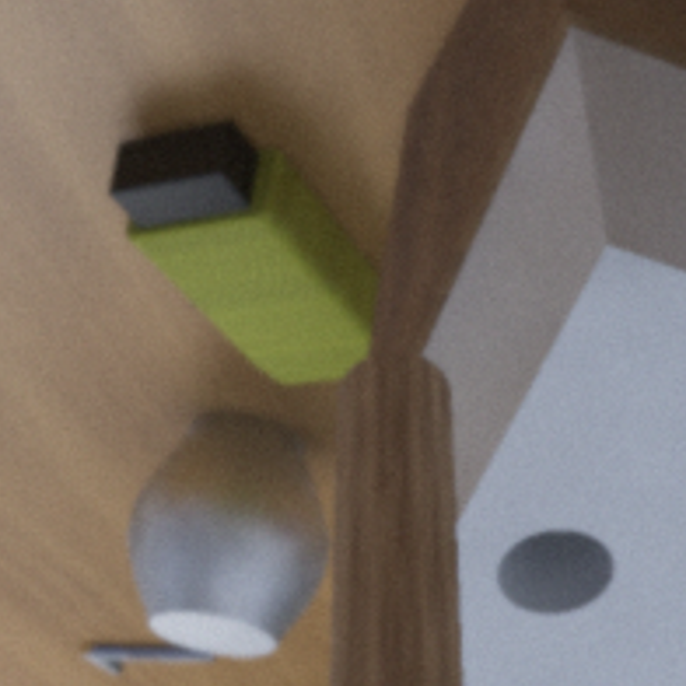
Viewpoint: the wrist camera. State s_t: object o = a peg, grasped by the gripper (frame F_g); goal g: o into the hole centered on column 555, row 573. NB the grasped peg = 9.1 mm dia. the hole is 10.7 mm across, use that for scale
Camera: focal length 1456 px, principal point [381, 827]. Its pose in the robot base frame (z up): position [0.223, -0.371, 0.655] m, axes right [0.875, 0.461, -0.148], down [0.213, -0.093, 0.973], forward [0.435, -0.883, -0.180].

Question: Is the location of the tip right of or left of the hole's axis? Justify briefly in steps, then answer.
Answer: Tip at [394, 389], hole at [555, 573]
Gap along the axis ≈ 0.2 mm
Pushed straight in, it lands at [394, 388]
Its miss has a component of 147.9 px left
Scale that way ≈ 11.72 px/mm
Offset = 147.9 / 11.72 = 12.6 mm
Answer: Left
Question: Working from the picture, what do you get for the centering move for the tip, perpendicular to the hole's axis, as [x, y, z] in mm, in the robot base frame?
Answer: [22.8, -9.0, 6.4]
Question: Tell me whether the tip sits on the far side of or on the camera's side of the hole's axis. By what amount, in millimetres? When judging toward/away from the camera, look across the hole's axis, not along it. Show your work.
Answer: Tip at [394, 389], hole at [555, 573]
Gap along the axis ≈ 0.2 mm
Pushed straight in, it lands at [394, 388]
Its miss has a component of 197.1 px towards the camera
Scale that way ≈ 8.98 px/mm
Offset = 197.1 / 8.98 = 21.9 mm
Answer: Camera's side, 21.9 mm
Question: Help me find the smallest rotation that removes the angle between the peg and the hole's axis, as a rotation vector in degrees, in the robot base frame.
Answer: [-1, 0, 0]
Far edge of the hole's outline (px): [555, 613]
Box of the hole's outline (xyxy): [496, 529, 614, 614]
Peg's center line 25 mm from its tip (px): [396, 621]
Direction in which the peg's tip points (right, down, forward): [0.00, -0.82, 0.57]
